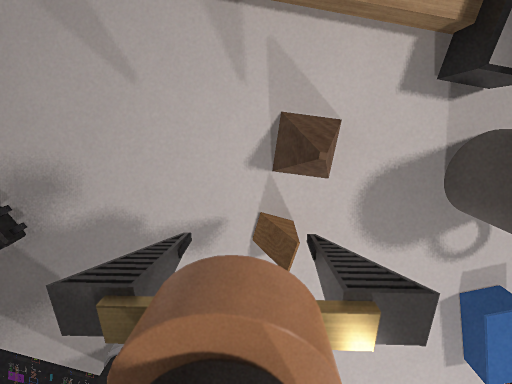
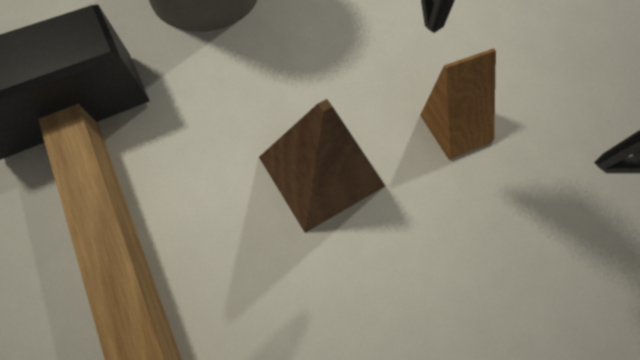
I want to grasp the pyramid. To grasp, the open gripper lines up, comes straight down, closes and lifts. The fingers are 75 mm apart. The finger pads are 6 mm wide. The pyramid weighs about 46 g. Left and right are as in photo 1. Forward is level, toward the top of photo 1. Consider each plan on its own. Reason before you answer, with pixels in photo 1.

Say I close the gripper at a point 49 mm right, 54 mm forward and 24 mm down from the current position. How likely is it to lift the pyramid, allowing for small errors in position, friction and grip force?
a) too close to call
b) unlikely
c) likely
Open fingertips: (267, 150) and (379, 150)
Their height above the table: 64 mm
Way in: clear.
The fingers overlap it by 3 mm from their tips.
Width at the pads: 6 mm
Once gripped, the pads press on it about 25° from head-on.
Weight: about 46 g
Center of mass: (309, 148), 2 mm horizontally from the middle of where it's gripped
The pads can hold that.
Answer: c

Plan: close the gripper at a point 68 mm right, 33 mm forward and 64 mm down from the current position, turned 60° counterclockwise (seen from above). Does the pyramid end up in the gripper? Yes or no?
Open fingertips: (306, 204) and (357, 130)
Their height above the table: 23 mm
Way in: clear.
The fingers overlap it by 5 mm from their tips.
They meet a corner or a slope.
That's too steep for friction to hold.
Answer: No

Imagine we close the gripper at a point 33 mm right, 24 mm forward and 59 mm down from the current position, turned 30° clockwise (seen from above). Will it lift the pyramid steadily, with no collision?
Open fingertips: (253, 158) and (327, 201)
Their height above the table: 29 mm
Way in: clear.
Between the pads: nothing. They close 6 mm to the side of it.
Answer: No.

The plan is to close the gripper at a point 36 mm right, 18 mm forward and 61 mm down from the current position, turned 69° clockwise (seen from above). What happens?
Open fingertips: (280, 145) and (307, 222)
Their height above the table: 26 mm
Way in: clear.
The fingers overlap it by 7 mm from their tips.
They only catch its edge, so the first finger pushes it aside.
Answer: A finger catches its edge, and pushes it aside.

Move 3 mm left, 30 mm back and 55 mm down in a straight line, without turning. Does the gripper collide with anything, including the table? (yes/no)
Path of the gripper's tip: (248, 237) to (249, 238)
Height above the table: 87 mm to 32 mm
After 48 mm, a finger hits the wedge at (296, 241).
Answer: yes

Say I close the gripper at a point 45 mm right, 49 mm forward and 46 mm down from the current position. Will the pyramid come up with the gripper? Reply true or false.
Open fingertips: (261, 152) and (358, 152)
Their height above the table: 41 mm
Way in: clear.
The fingers overlap it by 26 mm from their tips.
Width at the pads: 24 mm
Once gripped, the pads press on it about 20° from head-on.
Weight: about 46 g
Center of mass: (309, 148), 1 mm horizontally from the middle of where it's gripped
The pads can hold that.
Answer: true

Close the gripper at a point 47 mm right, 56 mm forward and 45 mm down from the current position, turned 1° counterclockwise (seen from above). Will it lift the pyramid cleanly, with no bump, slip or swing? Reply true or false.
Open fingertips: (264, 144) and (364, 142)
Their height above the table: 42 mm
Way in: clear.
The fingers overlap it by 23 mm from their tips.
Width at the pads: 23 mm
Once gripped, the pads press on it about 20° from head-on.
Weight: about 46 g
Center of mass: (309, 148), 6 mm horizontally from the middle of where it's gripped
The pads can hold that.
Answer: true

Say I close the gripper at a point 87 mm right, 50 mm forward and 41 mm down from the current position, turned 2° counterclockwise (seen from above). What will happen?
Open fingertips: (317, 154) and (419, 150)
Their height above the table: 46 mm
Way in: a finger hits the pyramid at (323, 159).
Answer: A finger hits the pyramid on the way in.
